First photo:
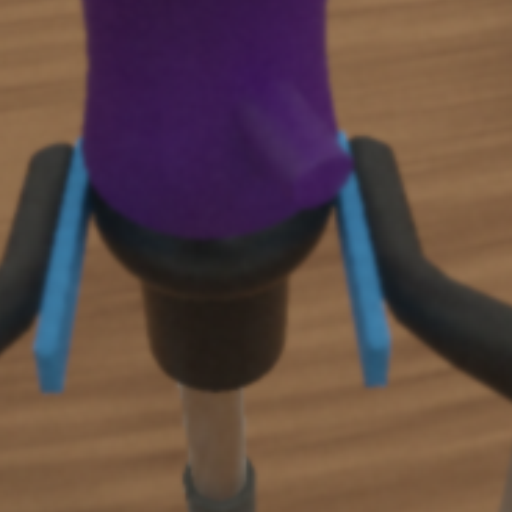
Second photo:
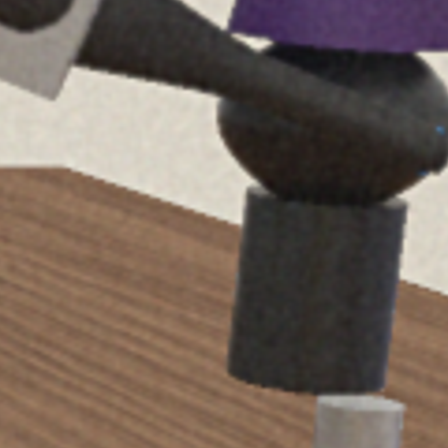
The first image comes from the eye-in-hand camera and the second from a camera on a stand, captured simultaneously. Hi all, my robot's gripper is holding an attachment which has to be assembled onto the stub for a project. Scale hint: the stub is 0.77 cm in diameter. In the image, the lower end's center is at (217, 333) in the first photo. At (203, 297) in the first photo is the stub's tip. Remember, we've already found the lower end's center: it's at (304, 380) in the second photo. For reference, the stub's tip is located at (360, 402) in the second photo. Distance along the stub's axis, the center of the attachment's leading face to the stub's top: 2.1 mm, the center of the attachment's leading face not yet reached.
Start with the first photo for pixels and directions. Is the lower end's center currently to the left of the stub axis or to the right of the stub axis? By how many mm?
Right, 1.1 mm
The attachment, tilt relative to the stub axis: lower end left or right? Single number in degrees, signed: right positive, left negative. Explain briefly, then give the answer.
Lower end at (217, 333)
30 mm back along its center line: (209, 135)
If it were straight, that would be at (203, 139)
The difference has a component of 6.4 px right
At about 12.63 px/mm, that's 6.4 / 12.63 = 0.5 mm
Its top leans asin(0.5 / 30) = 1° that way, so its lower end points left
Final answer: -1
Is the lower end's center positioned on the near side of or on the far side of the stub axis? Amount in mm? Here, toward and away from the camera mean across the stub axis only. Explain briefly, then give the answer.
The first photo: lower end at (217, 333), stub at (203, 297)
The second photo: lower end at (304, 380), stub at (360, 402)
Let g be the gap along the axis, d the offset away from the first photo's camera, and s the offset to the right in the first photo
s ≈ 1.1 mm
In the first photo it looks -3.8 mm out along the axis: 0.54 g + 0.84 d - 0.01 s = -3.8
In the second photo it looks 1.5 mm out along the axis: 0.98 g + 0.07 d - 0.16 s = 1.5
Solving: g = 2.1 mm, d = -5.9 mm
Final answer: Near side, 5.9 mm
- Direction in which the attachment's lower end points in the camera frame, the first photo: [0.02, 0.74, 0.68]
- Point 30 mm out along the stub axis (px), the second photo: (396, 66)
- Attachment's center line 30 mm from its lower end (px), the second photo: (345, 40)
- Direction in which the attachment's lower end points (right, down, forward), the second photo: [-0.06, 0.97, 0.24]
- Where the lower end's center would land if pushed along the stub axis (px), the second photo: (302, 403)
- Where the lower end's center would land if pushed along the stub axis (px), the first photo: (217, 344)
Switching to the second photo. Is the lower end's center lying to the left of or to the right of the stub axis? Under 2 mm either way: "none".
Left
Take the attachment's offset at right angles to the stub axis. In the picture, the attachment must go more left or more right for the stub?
More right
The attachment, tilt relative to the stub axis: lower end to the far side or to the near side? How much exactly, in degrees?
Far side, 1°
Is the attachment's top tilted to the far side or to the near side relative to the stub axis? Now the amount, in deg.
Near side, 1°
